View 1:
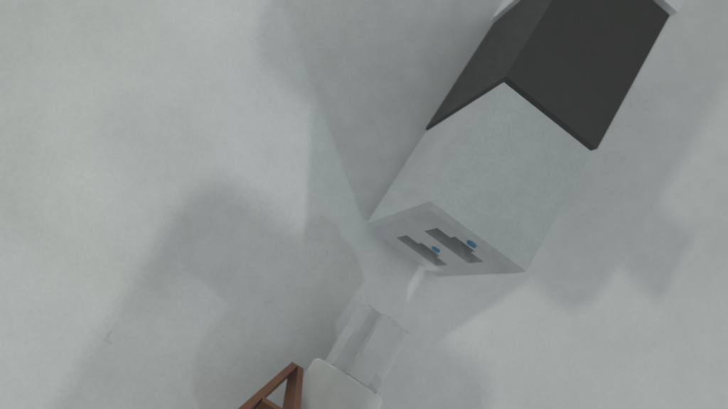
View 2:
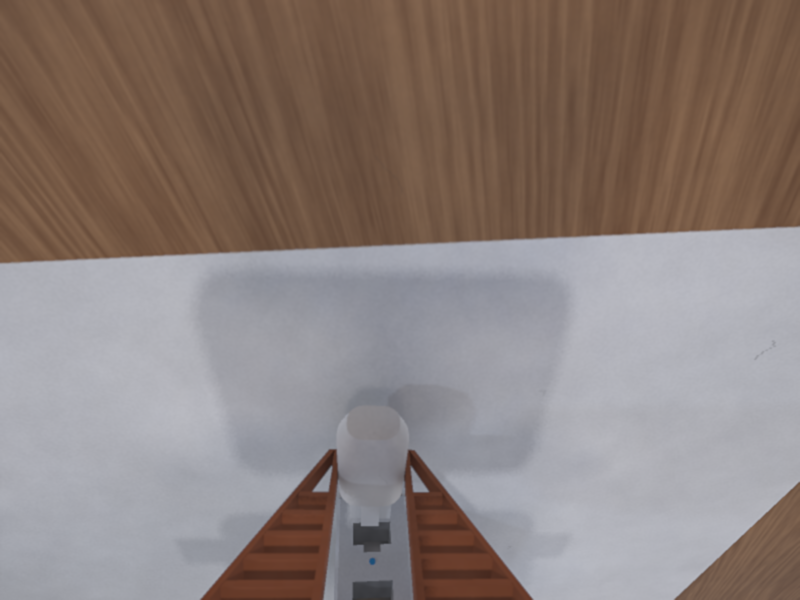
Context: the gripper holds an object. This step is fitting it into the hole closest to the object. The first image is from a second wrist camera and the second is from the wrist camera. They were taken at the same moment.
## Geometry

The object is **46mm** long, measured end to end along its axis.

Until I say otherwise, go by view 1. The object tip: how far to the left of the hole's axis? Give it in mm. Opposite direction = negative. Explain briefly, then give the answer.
Tip at x=384, y=319, hole at x=421, y=251
Gap along the axis ≈ 17.8 mm
Pushed straight in, it lands at x=424, y=253
Its miss has a component of 3.2 px right
Scale that way ≈ 4.35 px/mm
Offset = 3.2 / 4.35 = 0.7 mm
Final answer: -0.7
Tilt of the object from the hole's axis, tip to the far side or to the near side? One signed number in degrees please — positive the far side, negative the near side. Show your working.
If it were straight, the object would be seen about 82° from end-on
It's seen about 80° from end-on
Its rear end leans 82 - 80 = 2° to the near side, so its tip points to the far side
Final answer: +2
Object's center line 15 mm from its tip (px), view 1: x=349, y=378
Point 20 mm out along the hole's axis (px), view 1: x=376, y=325
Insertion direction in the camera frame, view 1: [0.53, -0.81, 0.27]
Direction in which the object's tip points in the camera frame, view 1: [0.52, -0.80, 0.31]
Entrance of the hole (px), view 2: x=371, y=533
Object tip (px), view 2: x=370, y=507
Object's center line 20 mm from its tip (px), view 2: x=371, y=475
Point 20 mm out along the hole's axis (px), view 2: x=373, y=504
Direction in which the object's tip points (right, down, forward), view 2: [-0.06, 0.71, 0.71]
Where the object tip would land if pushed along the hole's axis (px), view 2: x=369, y=533
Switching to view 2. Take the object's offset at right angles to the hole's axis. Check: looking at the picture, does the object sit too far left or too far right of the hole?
Too far left
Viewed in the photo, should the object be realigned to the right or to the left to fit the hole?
Right
